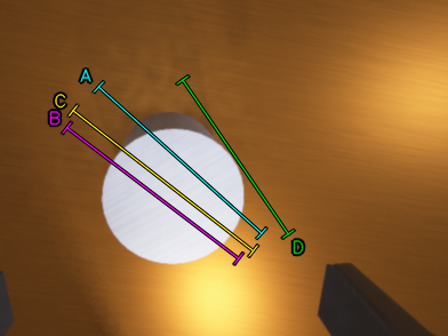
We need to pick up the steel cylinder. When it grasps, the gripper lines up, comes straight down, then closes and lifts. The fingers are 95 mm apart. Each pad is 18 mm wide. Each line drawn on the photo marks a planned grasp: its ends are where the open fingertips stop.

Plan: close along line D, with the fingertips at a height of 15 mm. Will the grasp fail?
Yes.
